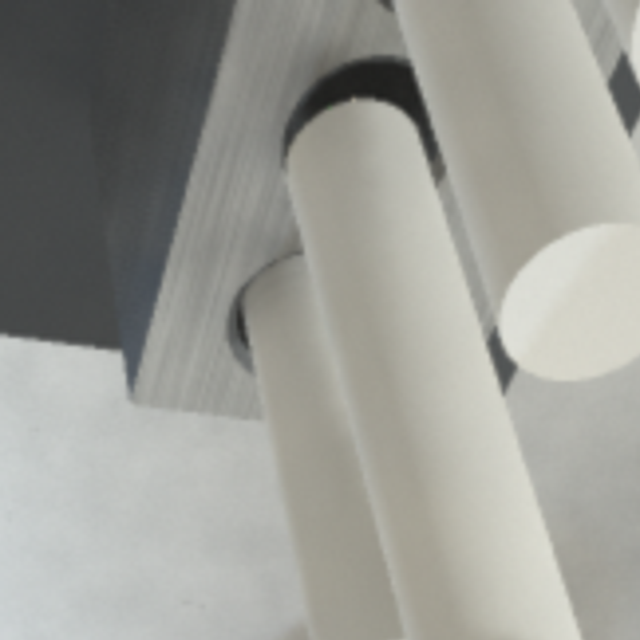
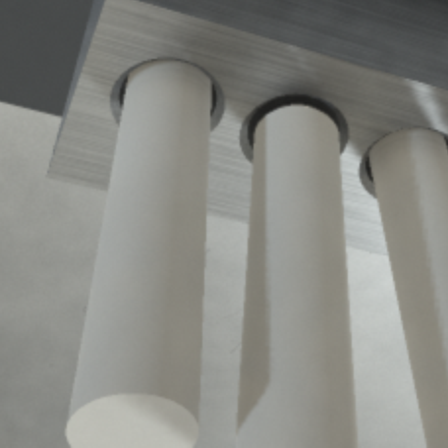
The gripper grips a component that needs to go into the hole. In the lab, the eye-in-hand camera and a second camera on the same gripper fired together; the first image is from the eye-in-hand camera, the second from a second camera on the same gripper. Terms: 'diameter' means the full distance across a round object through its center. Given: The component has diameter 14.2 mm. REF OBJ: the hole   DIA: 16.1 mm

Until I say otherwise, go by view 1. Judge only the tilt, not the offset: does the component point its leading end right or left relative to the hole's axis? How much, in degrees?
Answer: 1° left
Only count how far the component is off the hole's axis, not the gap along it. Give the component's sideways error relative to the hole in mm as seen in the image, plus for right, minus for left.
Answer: -2.3 mm
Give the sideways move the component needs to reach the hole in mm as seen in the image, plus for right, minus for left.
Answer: +2.3 mm
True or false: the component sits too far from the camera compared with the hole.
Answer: False
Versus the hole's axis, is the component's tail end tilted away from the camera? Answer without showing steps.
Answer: yes
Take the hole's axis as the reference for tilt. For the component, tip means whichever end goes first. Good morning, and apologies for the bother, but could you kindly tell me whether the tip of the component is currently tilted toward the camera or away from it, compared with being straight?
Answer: Toward
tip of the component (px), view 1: x=351, y=156
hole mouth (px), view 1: x=371, y=143
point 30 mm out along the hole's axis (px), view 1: x=425, y=331
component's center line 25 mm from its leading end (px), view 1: x=400, y=325
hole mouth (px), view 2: x=294, y=137
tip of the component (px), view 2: x=296, y=134
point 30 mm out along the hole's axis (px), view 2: x=307, y=281
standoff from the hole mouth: 2.0 mm
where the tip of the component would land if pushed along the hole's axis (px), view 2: x=295, y=126
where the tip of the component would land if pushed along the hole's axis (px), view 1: x=348, y=144
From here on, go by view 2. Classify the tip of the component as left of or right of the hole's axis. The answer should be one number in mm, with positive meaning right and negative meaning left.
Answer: 0.5
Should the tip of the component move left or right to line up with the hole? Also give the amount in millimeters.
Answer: 0.5 mm left
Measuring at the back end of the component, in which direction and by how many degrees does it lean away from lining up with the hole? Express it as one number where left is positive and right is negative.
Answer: +4°
